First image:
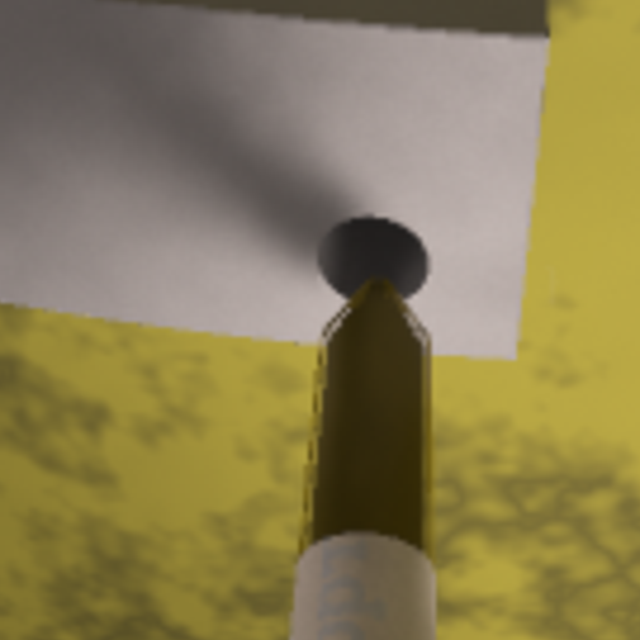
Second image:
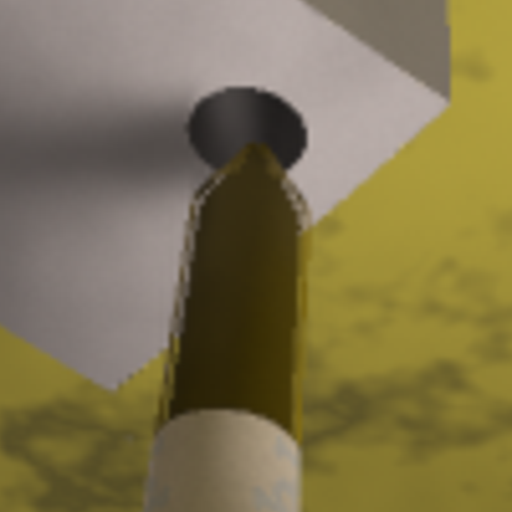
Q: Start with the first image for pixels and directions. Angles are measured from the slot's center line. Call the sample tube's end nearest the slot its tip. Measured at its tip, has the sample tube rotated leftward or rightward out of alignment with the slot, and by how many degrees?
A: Leftward, 2.7°

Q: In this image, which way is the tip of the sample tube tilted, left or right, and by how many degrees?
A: Left, 2.7 degrees

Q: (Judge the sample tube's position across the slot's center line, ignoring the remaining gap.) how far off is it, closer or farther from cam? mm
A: farther, 0.9 mm

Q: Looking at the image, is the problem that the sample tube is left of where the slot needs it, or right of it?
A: It's right of it.

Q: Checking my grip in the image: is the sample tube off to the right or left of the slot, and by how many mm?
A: Right, 1.0 mm
